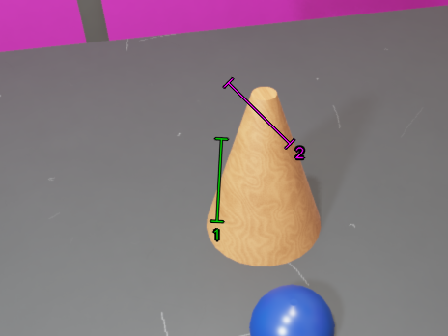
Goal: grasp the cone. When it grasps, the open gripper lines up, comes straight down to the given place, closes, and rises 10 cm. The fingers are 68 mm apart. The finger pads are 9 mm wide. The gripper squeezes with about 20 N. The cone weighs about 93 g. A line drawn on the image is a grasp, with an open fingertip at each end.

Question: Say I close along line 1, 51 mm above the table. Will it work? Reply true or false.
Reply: false
